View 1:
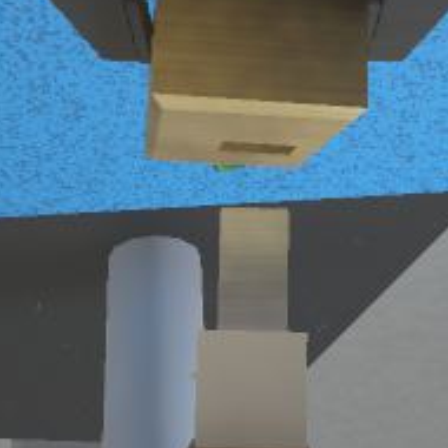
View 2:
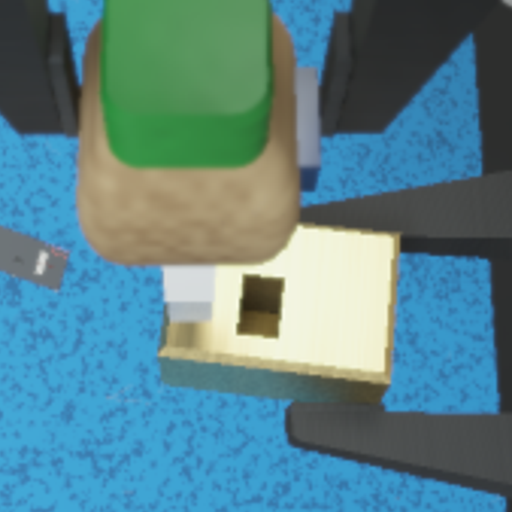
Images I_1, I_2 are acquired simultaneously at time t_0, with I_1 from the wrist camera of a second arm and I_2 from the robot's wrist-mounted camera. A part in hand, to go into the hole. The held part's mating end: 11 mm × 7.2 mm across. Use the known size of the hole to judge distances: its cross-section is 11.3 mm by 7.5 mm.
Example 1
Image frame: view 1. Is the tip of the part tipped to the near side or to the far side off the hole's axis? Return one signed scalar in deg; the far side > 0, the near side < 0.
1
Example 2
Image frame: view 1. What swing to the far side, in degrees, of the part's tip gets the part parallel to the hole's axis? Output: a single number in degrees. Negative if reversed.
-1
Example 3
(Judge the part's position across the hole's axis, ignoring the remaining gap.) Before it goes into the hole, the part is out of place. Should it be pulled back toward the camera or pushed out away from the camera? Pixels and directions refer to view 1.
Pulled back
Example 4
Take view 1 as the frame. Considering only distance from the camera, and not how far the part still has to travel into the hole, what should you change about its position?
Move it closer to the camera
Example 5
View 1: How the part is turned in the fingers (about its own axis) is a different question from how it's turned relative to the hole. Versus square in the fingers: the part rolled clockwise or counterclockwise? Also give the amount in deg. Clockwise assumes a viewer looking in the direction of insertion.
0°
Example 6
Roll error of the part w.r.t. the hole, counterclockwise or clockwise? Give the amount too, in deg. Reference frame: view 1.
counterclockwise, 7°
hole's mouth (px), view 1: [256, 148]
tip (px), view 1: [253, 210]
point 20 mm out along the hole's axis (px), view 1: [252, 279]
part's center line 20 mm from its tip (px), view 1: [251, 334]
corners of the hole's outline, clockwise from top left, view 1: [222, 141], [298, 146], [288, 155], [217, 150]
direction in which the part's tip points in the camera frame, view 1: [0.03, -0.98, 0.20]
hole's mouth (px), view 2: [260, 305]
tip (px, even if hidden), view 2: [191, 290]
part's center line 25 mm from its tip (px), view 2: [190, 234]
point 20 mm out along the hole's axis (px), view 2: [265, 263]
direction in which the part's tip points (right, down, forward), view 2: [0.05, 0.35, 0.94]
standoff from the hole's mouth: 8 mm
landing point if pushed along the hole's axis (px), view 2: [192, 307]
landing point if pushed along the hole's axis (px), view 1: [255, 162]
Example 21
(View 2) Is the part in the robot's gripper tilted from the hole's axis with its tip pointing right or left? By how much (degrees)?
left, 1°
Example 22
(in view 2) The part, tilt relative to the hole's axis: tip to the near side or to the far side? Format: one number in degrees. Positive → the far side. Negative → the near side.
1
